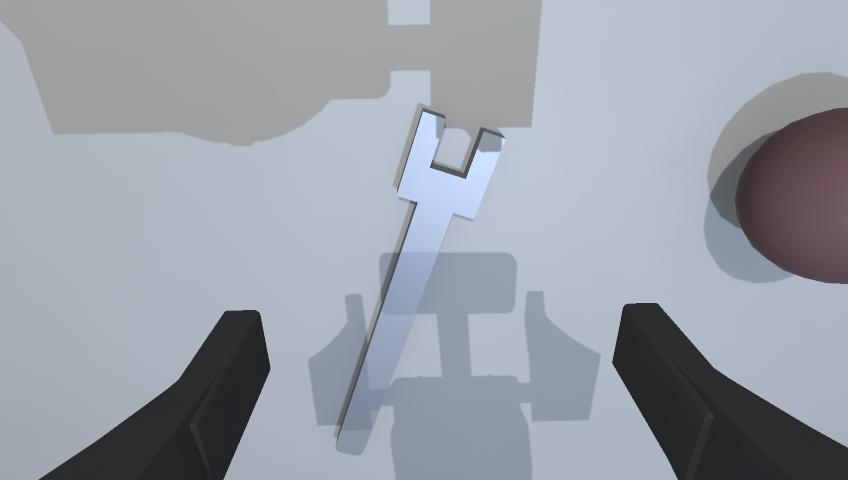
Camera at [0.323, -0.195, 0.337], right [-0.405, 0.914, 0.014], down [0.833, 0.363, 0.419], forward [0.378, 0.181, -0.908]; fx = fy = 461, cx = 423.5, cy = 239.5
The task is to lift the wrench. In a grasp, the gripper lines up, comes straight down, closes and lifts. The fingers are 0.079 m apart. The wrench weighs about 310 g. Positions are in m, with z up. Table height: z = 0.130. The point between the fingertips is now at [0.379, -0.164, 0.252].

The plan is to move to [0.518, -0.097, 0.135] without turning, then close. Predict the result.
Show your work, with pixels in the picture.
Open fingertips: [370, 430] and [502, 427]
Their height above the table: 0.005 m
Way in: a finger hits the wrench at [355, 426].
Answer: A finger hits the wrench on the way in.

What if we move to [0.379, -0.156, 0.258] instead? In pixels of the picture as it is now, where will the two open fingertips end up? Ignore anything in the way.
[295, 370] and [659, 363]

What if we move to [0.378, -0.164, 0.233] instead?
[288, 293] and [590, 287]
